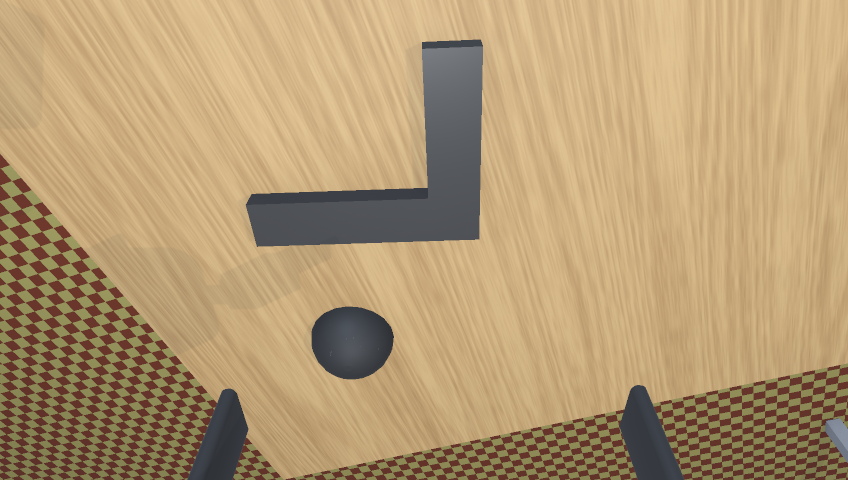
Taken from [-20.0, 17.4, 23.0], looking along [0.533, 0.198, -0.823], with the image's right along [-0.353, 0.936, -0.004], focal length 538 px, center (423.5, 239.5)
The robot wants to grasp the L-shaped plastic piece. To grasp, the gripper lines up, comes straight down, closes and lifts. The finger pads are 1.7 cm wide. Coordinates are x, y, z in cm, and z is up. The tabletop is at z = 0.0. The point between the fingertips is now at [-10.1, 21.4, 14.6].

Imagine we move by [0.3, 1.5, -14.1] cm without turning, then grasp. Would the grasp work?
Yes.

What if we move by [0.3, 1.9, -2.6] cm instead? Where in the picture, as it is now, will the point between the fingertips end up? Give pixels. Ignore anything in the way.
[488, 355]

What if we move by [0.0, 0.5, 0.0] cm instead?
[452, 412]

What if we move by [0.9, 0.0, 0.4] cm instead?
[419, 443]

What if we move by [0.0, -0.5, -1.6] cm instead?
[415, 352]
